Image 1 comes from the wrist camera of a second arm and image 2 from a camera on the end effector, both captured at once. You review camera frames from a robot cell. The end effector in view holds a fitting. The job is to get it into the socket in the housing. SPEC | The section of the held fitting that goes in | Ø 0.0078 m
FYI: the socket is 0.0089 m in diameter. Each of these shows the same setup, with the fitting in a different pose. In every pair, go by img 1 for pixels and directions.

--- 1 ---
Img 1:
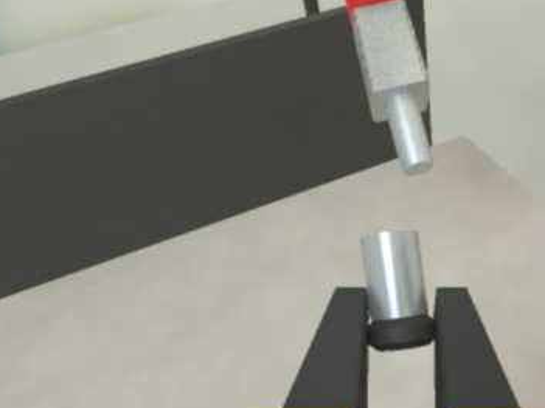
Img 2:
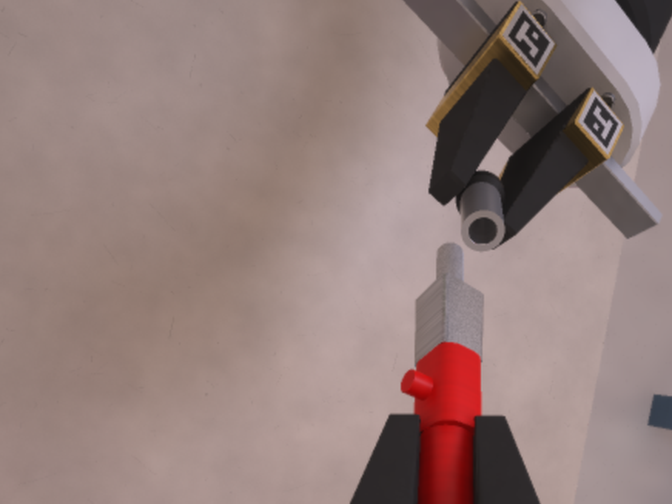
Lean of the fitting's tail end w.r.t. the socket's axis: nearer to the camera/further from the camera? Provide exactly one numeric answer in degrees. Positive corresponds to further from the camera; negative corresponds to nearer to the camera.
9
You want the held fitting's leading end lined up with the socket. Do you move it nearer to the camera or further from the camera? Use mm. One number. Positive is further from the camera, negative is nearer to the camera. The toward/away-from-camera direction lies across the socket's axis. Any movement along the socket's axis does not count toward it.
-5.4
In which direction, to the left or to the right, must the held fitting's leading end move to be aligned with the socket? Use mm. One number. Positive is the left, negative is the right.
8.9
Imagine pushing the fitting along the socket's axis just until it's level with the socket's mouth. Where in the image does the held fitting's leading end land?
[426, 233]
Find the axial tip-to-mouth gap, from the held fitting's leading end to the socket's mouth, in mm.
15.6

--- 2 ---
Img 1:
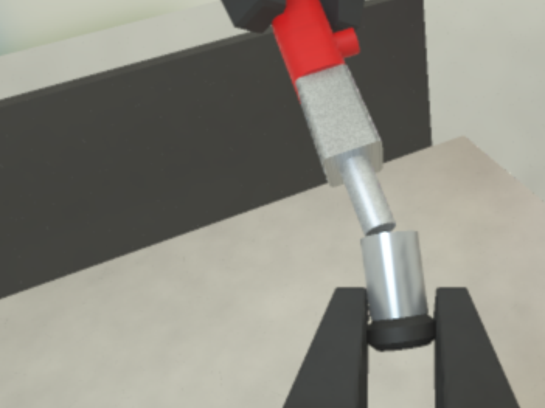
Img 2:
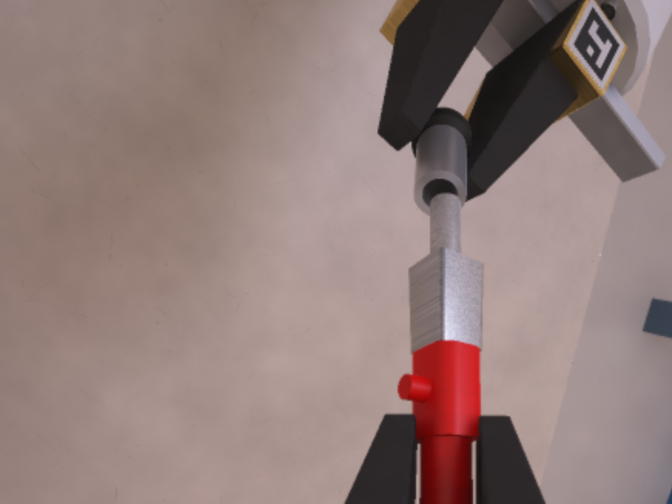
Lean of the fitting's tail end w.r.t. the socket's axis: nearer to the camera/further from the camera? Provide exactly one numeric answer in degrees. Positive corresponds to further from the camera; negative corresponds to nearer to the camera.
14
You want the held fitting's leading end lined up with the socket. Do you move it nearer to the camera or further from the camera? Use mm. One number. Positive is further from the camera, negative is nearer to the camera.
0.2
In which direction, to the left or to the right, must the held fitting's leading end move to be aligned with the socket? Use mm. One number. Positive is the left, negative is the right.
-1.8
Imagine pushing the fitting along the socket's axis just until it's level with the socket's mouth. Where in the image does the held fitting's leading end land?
[381, 236]
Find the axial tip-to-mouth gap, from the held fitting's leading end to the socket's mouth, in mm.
1.4

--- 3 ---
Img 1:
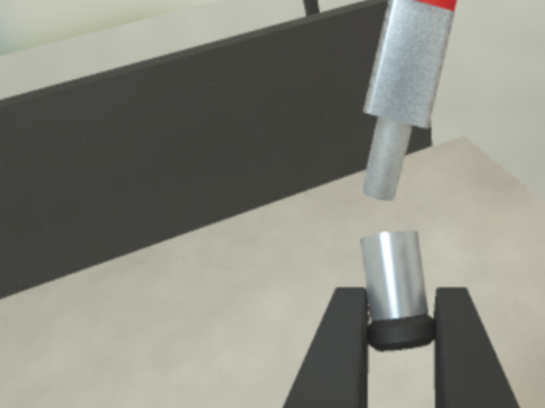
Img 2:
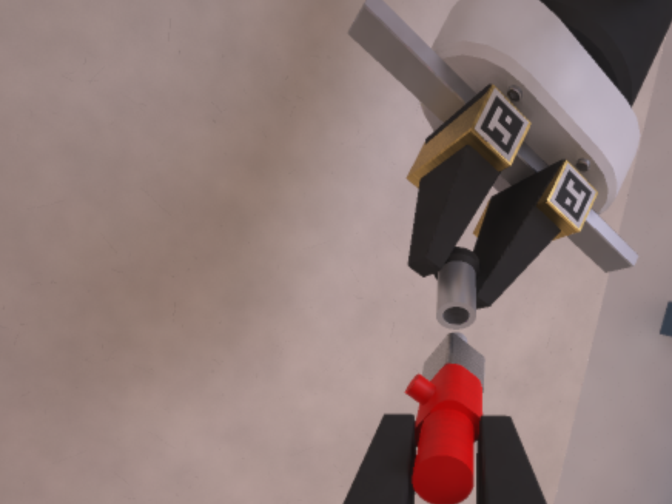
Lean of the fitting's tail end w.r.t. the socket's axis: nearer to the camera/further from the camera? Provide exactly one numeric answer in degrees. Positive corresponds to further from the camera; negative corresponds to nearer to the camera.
-24
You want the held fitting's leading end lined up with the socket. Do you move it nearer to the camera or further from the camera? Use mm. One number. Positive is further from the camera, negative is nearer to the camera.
-1.5
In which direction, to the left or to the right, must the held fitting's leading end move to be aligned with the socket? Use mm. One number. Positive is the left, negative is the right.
-1.3
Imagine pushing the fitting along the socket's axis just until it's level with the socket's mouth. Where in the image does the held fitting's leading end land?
[383, 237]
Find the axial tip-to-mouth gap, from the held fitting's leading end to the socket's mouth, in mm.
9.8
